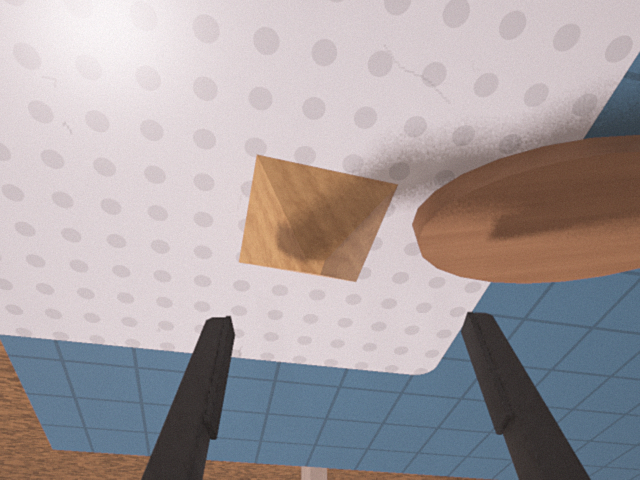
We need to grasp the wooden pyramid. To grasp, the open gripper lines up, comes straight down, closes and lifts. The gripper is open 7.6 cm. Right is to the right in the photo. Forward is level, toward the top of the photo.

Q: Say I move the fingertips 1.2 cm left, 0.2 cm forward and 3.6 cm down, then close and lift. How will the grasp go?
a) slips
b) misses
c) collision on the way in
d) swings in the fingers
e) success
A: a
